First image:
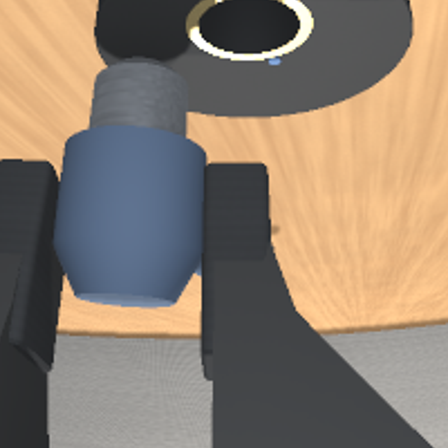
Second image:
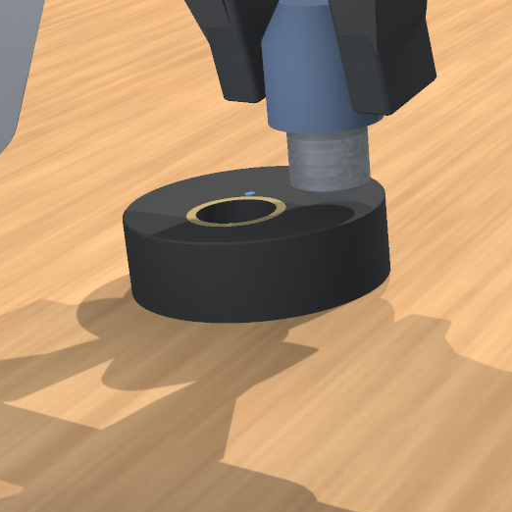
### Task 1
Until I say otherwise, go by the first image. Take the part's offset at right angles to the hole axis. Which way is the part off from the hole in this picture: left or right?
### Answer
left
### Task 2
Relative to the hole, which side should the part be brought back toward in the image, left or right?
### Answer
Right
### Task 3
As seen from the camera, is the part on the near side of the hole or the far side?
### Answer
far
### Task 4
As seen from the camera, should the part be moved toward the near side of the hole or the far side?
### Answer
near
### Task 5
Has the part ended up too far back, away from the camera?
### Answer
Yes
